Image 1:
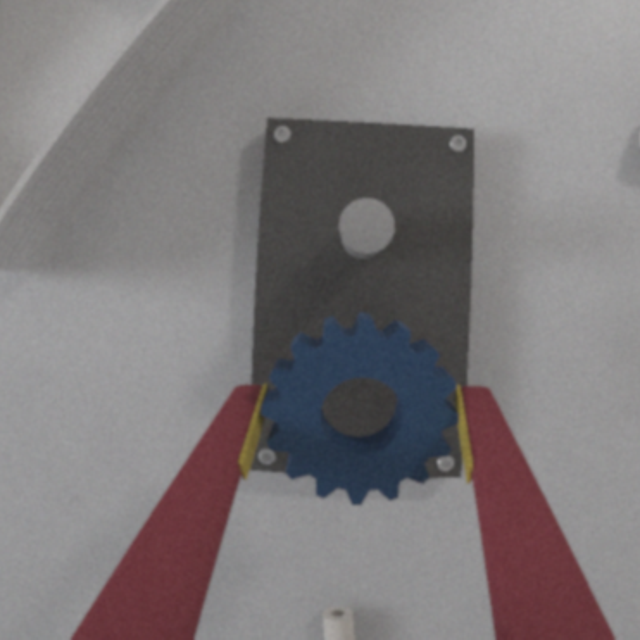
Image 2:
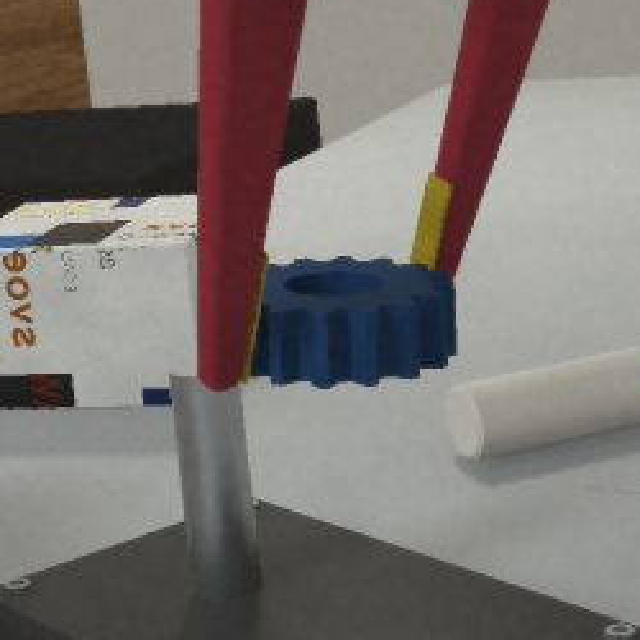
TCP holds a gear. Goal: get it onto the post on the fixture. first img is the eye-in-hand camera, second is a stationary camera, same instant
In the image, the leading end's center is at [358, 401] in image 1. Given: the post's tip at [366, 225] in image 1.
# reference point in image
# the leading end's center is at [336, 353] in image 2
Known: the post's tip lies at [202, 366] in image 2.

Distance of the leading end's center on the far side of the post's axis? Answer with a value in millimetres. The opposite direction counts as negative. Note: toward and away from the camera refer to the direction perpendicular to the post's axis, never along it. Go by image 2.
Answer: -32
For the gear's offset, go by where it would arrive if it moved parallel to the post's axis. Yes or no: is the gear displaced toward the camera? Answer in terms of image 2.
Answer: Yes
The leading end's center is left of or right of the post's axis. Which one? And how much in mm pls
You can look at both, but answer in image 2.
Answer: 23 mm right
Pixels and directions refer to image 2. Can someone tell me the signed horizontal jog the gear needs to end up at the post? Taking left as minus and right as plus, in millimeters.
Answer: -23 mm
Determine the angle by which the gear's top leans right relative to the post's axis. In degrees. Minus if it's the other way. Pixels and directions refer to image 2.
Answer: 3.6
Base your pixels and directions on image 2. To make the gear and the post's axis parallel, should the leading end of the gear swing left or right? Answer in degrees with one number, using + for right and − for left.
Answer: 3.6
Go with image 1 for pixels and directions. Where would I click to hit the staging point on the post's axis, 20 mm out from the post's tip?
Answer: [369, 216]
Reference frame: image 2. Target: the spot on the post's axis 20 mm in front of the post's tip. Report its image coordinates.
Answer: [190, 259]
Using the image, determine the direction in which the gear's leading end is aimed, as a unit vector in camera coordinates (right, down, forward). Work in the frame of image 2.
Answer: [0.05, 0.99, 0.11]
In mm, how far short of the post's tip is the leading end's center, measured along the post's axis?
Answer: 8 mm
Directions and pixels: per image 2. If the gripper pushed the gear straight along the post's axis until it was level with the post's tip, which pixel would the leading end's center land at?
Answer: [341, 402]
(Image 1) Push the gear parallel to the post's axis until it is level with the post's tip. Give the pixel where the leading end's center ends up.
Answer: [358, 393]
